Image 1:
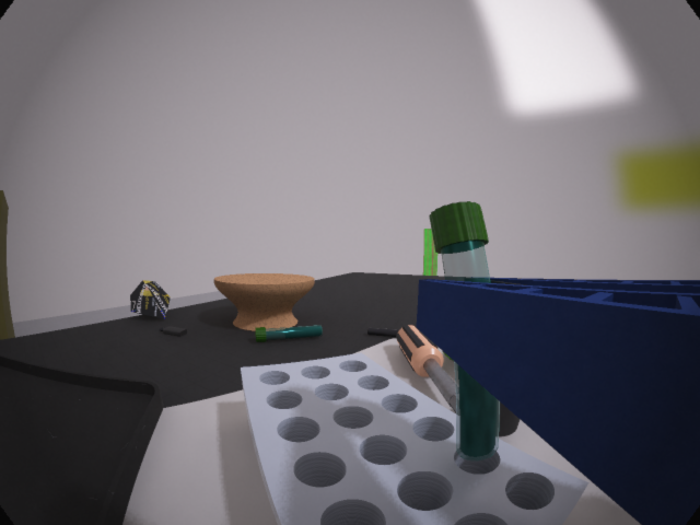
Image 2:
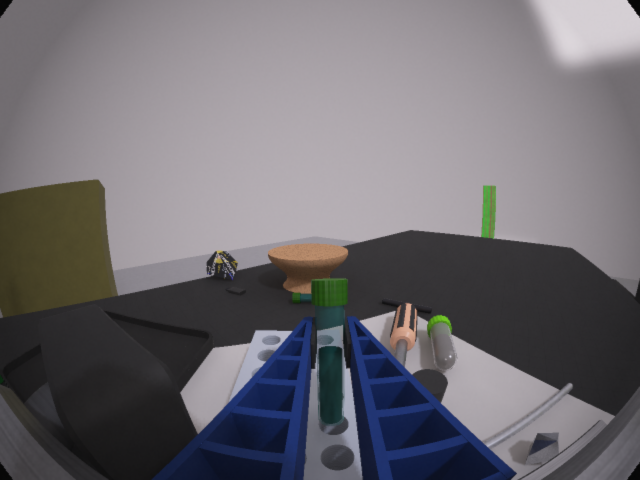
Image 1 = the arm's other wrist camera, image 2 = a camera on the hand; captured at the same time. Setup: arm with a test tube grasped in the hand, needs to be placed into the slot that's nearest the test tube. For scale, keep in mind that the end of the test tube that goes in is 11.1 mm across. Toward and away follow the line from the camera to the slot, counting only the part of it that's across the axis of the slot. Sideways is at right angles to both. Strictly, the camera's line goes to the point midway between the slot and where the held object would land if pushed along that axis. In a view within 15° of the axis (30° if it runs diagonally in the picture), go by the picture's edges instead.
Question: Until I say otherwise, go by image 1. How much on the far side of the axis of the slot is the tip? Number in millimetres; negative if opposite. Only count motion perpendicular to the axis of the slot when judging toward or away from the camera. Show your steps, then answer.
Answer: Image 1: tip at (477, 451), slot at (477, 457)
Image 2: tip at (331, 419), slot at (333, 423)
Let g be the gap along the axis, d the offset away from image 1's camera, and s the offset to the right in image 1
s ≈ -0.6 mm
In image 1 it looks 1.8 mm out along the axis: 0.75 g + 0.67 d = 1.8
In image 2 it looks -1.1 mm across the axis (right is positive): 0.82 d + 0.57 s = -1.1
Solving: g = 3.2 mm, d = -0.9 mm
=> -0.9
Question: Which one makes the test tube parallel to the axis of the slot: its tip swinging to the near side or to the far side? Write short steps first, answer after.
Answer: If it were straight, the test tube would be seen about 50° from end-on
It's seen about 58° from end-on
Its upper end leans 58 - 50 = 8° to the far side, so its tip points to the near side
=> far side
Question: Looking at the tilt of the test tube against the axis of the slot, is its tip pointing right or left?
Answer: right
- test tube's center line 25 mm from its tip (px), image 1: (476, 362)
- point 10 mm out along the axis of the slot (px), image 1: (486, 430)
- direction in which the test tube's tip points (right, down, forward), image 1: [0.10, 0.98, -0.20]
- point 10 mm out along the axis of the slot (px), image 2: (334, 410)
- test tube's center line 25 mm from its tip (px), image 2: (330, 371)
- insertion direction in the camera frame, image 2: [0.01, 0.99, 0.16]
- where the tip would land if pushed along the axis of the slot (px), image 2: (331, 423)
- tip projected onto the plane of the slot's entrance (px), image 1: (474, 459)
